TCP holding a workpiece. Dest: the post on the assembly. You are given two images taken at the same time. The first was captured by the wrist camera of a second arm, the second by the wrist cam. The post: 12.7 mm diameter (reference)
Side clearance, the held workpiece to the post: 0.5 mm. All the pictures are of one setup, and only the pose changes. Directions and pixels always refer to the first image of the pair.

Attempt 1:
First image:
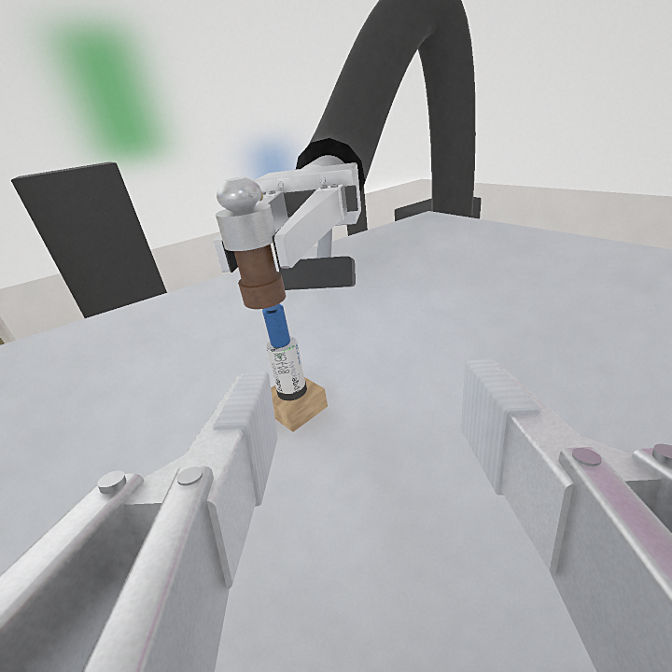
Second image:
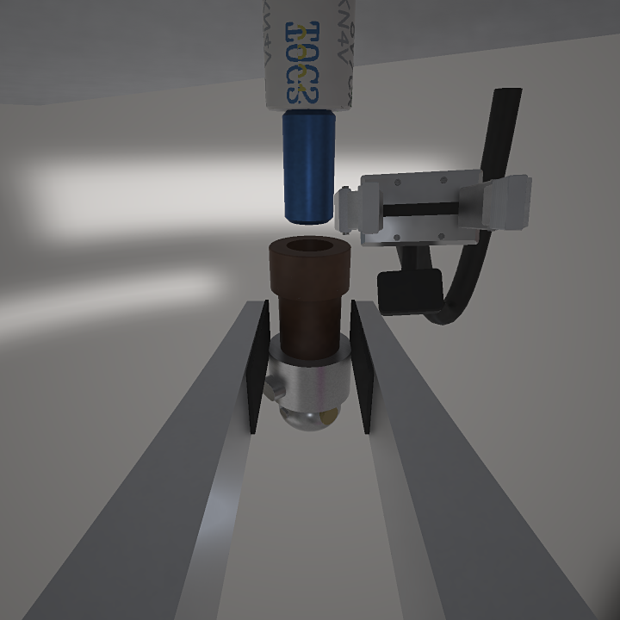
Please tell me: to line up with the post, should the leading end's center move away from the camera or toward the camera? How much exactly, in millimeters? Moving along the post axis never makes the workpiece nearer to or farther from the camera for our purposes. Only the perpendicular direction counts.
Away, 8 mm
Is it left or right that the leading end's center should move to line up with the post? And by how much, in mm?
Right, 3 mm
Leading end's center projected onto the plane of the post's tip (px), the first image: (268, 313)
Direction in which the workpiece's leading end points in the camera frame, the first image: [0.12, 0.85, 0.51]
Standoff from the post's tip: 9 mm

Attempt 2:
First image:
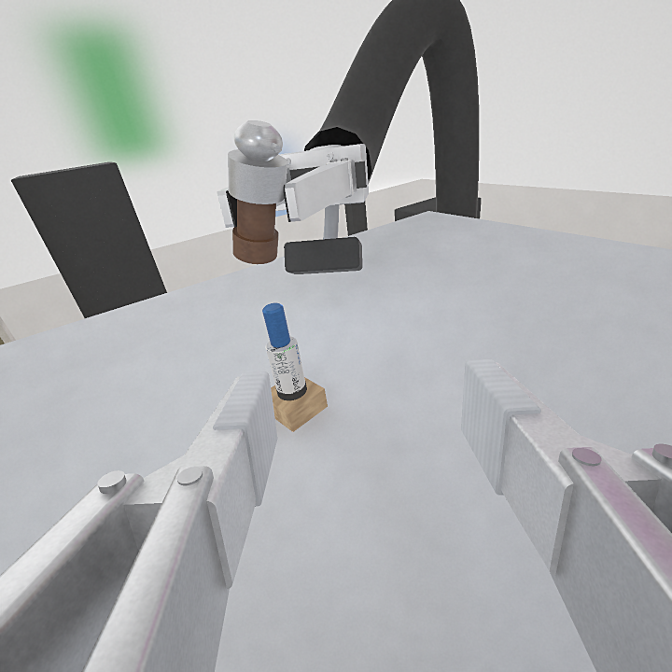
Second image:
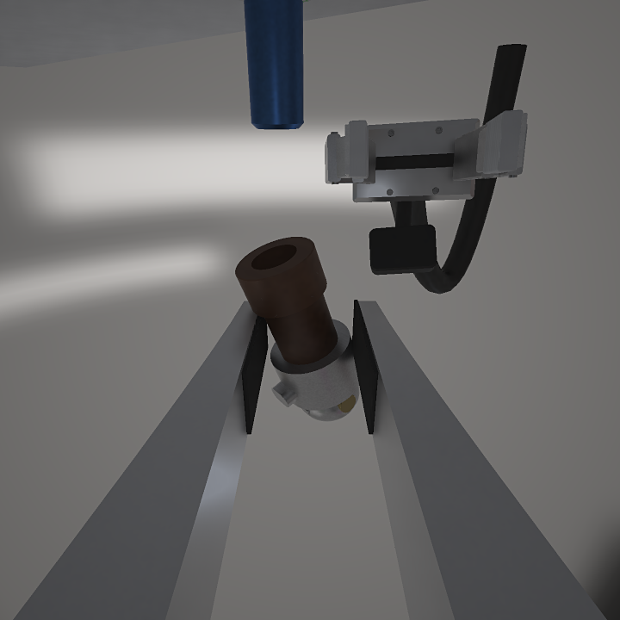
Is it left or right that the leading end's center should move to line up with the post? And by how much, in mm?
Right, 2 mm
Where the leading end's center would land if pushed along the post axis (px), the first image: (268, 307)
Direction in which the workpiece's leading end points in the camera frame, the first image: [-0.16, 0.76, 0.63]
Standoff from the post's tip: 33 mm

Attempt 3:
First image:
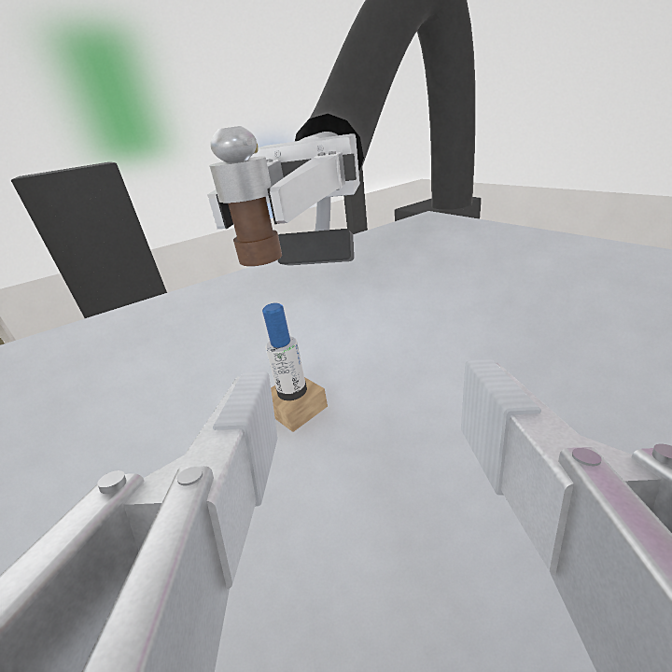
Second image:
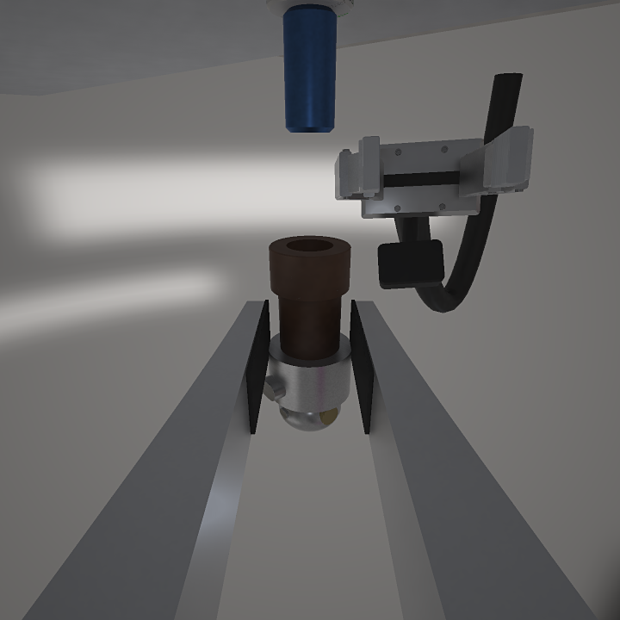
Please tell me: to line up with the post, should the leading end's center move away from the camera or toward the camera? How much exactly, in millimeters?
0 mm
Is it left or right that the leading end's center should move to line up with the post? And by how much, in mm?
0 mm
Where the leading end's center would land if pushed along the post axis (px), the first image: (272, 306)
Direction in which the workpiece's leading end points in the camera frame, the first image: [0.12, 0.85, 0.51]
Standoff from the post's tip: 30 mm
